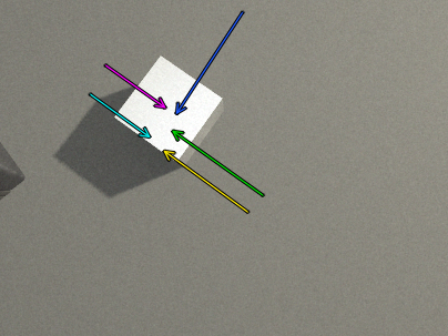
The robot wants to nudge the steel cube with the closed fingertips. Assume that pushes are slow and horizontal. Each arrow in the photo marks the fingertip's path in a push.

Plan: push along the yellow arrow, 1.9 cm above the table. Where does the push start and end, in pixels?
From [247, 211] to [164, 151]

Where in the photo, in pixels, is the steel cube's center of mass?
[172, 113]

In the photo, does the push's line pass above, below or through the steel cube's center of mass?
Below it

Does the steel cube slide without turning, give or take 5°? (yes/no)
no
